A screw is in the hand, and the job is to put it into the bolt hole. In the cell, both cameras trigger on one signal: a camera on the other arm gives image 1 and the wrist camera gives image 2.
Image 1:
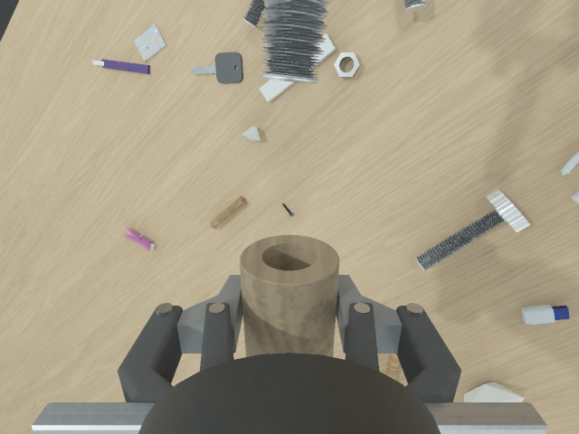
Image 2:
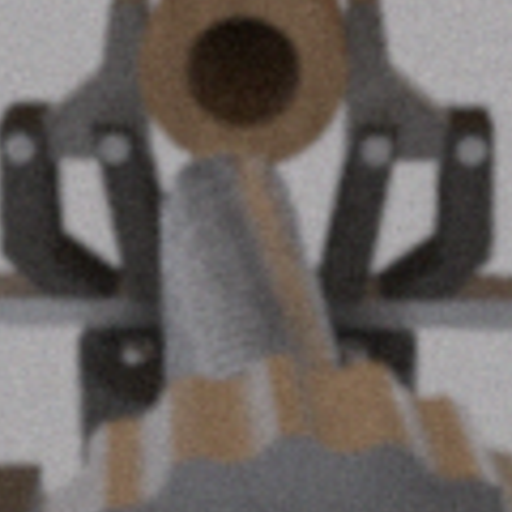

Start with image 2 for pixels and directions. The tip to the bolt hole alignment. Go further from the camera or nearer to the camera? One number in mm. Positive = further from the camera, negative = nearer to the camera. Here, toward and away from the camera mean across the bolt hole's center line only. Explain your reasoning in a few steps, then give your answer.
Image 2: tip at (227, 208), bolt hole at (242, 72)
Image 1: tip at (289, 81), bolt hole at (289, 255)
Let g be the gap along the axis, d the offset away from image 2's camera, and s the offset to the right in image 2
s ≈ 0.3 mm
In image 2 it looks 16.2 mm out along the axis: 0.27 g + 0.96 d = 16.2
In image 1 it looks 43.3 mm out along the axis: 0.87 g - 0.49 d - 0.06 s = 43.3
Solving: g = 51.2 mm, d = 2.5 mm
Answer: -2.5
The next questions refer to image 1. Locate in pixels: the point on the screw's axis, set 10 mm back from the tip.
(293, 36)
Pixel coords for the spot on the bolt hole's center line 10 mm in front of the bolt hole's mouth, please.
(289, 227)
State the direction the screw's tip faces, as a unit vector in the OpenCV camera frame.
[-0.10, 0.92, 0.39]
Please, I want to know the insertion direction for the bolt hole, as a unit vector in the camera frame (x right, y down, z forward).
[0.00, 0.92, 0.39]
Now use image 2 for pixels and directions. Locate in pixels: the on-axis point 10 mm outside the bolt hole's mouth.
(240, 90)
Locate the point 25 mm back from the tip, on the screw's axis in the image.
(240, 292)
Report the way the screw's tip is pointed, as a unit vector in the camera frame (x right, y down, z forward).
[-0.10, -0.33, 0.94]
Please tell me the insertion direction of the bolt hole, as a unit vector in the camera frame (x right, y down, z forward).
[0.00, -0.33, 0.95]
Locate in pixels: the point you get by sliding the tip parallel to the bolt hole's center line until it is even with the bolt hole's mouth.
(242, 88)
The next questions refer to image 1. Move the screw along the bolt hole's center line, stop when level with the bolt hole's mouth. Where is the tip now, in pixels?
(289, 259)
